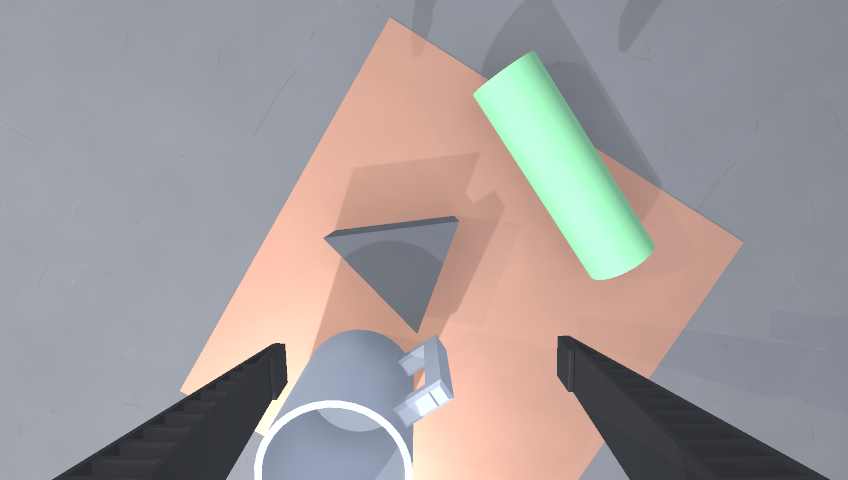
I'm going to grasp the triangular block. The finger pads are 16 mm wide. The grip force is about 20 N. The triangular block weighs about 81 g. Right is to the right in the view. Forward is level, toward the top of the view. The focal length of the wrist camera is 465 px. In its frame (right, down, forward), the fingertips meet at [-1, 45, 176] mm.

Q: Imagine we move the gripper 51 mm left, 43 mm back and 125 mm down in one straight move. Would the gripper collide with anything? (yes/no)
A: yes

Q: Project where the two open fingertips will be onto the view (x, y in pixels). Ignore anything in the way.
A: [264, 349] and [420, 345]

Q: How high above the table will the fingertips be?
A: 5 mm

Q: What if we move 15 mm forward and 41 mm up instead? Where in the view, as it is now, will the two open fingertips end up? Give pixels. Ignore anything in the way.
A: [244, 369] and [601, 359]

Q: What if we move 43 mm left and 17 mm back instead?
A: [174, 405] and [442, 398]

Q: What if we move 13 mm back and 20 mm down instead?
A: [301, 373] and [541, 367]

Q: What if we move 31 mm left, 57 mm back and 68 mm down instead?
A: [267, 413] and [457, 408]

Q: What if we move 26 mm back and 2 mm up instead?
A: [288, 430] and [555, 422]

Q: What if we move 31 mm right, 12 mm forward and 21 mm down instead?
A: [374, 315] and [617, 309]

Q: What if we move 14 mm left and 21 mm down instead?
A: [266, 343] and [508, 337]
